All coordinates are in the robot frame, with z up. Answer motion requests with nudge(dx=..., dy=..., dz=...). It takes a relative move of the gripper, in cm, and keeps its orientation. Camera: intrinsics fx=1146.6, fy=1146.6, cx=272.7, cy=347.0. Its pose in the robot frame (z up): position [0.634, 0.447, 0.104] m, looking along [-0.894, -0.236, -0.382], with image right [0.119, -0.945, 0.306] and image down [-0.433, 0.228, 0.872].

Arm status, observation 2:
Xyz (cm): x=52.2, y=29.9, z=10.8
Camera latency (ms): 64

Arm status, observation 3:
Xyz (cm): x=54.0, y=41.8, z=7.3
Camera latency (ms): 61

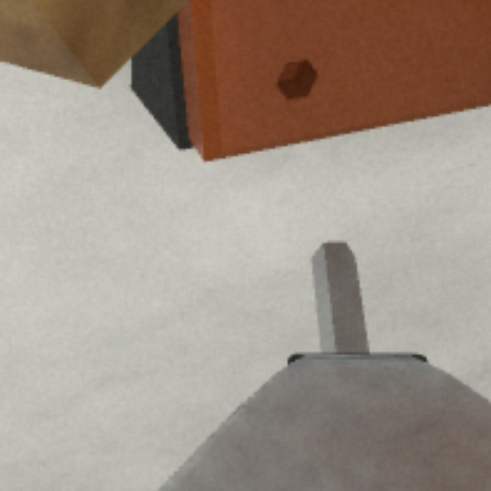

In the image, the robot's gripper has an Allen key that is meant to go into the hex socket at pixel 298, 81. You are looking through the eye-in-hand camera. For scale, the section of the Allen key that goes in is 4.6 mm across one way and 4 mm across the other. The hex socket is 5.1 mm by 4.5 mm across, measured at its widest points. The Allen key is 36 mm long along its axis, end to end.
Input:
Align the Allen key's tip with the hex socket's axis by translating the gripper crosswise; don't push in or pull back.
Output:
nudge(dx=0.7, dy=-0.6, dz=-0.4)
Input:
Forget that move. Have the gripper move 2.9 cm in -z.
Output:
nudge(dx=0.0, dy=0.0, dz=-2.9)
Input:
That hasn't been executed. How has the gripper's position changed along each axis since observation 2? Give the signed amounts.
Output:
x=1.8, y=11.9, z=-3.5
